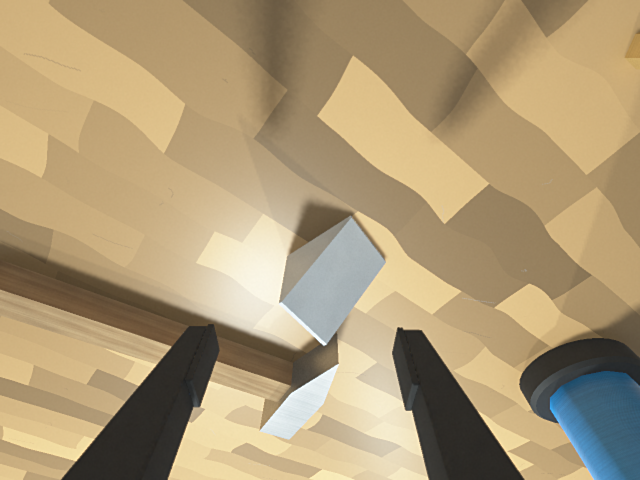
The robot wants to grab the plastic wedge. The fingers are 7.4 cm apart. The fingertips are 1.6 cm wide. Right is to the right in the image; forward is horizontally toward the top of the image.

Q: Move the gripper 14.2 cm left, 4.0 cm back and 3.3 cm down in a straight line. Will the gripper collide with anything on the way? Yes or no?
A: No
